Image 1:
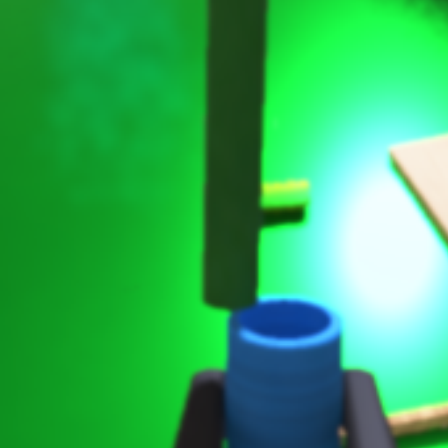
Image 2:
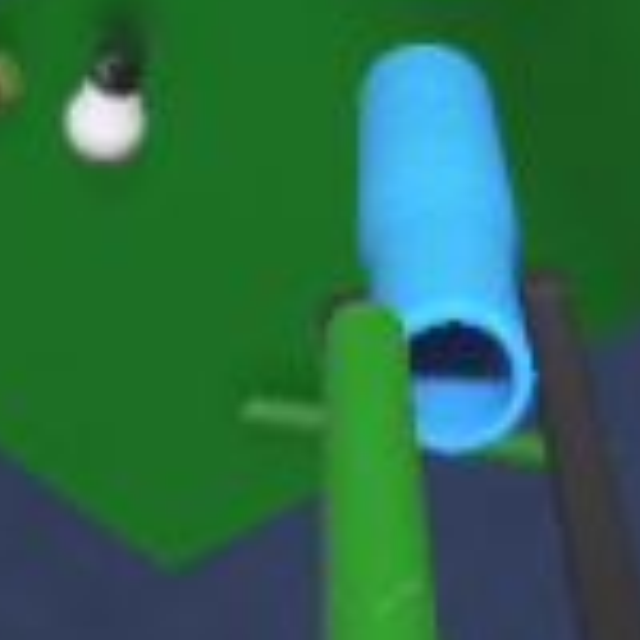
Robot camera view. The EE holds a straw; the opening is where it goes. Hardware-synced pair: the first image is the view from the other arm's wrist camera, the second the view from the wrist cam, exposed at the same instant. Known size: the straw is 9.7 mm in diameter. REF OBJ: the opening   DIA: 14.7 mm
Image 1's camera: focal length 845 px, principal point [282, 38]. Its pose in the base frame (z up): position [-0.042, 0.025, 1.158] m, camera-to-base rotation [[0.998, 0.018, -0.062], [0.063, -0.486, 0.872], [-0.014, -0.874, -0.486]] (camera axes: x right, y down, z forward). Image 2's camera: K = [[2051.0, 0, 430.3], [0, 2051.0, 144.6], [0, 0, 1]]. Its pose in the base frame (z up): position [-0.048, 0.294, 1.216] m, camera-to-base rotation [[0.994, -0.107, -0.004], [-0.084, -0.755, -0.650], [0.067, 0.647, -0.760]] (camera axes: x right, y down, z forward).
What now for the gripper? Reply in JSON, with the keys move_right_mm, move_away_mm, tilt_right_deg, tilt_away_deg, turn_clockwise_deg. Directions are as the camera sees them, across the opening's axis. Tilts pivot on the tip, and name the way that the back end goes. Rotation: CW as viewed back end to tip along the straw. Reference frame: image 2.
{"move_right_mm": 9.8, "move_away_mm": 5.8, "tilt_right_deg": -1, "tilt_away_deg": -1, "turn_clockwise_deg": 0}
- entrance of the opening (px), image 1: [285, 318]
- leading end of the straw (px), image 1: [230, 298]
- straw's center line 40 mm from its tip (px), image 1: [236, 60]
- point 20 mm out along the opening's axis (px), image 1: [287, 195]
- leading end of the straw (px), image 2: [365, 340]
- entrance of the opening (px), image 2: [453, 380]
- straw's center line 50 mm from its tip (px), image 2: [376, 562]
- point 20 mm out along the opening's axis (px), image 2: [461, 458]
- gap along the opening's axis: 0 mm
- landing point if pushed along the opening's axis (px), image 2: [365, 339]
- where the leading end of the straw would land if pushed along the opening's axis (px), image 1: [230, 299]
